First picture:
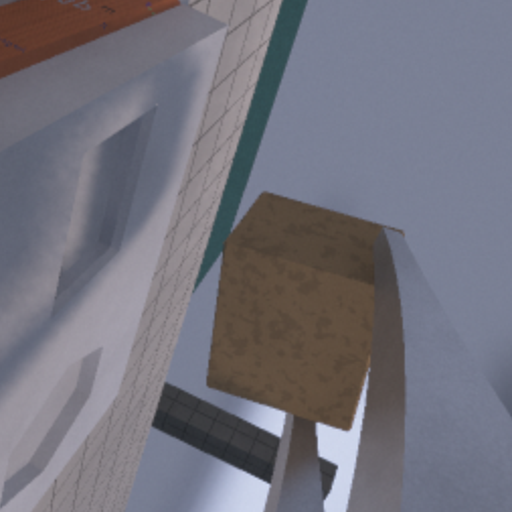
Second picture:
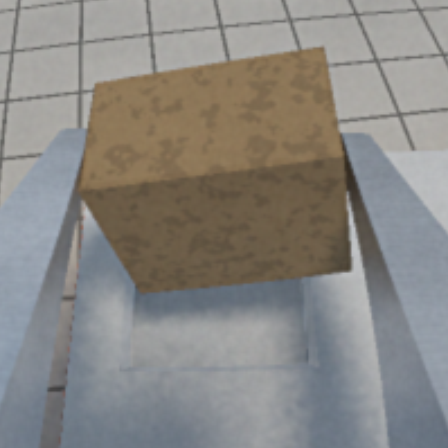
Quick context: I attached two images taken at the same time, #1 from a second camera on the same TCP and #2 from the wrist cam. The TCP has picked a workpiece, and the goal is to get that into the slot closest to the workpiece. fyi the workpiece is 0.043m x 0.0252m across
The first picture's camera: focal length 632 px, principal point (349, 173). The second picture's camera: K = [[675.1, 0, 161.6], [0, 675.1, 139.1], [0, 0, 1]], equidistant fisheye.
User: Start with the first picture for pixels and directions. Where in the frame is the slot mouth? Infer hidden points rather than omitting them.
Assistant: (104, 210)

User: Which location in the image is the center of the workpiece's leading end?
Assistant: (233, 287)

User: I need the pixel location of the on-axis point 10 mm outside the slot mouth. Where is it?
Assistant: (141, 228)

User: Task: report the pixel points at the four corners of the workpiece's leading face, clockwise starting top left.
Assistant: (260, 193), (240, 322), (206, 382), (223, 242)

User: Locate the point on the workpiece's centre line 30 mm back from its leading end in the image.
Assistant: (349, 322)

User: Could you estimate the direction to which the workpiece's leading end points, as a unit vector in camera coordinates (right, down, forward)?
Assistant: [-0.96, -0.27, 0.10]

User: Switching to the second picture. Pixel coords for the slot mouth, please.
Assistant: (218, 315)

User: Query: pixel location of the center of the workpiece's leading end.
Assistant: (243, 232)

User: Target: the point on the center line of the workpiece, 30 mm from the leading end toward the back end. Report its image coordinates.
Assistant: (214, 141)

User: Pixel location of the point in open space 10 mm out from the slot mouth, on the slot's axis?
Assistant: (217, 297)

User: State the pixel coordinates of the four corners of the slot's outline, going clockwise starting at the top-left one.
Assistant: (133, 271), (301, 266), (309, 360), (128, 364)

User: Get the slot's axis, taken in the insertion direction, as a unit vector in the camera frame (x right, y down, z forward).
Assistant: [0.08, 0.65, 0.76]

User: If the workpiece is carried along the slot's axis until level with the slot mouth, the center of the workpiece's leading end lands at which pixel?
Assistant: (240, 308)

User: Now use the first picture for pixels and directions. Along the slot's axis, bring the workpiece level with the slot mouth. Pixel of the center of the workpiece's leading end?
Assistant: (104, 225)

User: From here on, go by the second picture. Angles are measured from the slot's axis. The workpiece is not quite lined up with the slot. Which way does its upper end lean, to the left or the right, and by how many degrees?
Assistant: To the left, 10.7°

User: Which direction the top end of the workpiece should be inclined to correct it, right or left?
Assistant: It should be inclined to the right.

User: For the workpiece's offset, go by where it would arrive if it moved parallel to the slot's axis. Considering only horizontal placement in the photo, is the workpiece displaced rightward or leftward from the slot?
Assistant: It's displaced rightward.

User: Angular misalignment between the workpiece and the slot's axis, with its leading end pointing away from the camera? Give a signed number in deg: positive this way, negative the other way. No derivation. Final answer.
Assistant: -0.3

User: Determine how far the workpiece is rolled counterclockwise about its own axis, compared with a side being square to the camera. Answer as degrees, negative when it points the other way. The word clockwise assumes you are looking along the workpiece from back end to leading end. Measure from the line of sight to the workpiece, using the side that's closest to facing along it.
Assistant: -13.2

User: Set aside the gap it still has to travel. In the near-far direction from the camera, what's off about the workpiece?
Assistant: It's too far from the camera.

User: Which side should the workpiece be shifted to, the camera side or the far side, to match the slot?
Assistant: The camera side, 2 mm.

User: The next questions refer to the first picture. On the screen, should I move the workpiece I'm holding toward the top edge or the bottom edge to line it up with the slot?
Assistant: top

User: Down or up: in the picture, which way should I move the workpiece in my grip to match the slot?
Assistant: up

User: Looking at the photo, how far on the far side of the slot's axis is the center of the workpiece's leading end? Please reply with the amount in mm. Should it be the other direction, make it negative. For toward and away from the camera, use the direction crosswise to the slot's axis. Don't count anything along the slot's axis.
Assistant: 5

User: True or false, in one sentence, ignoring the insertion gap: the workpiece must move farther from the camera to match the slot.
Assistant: False, it must not move farther from the camera.
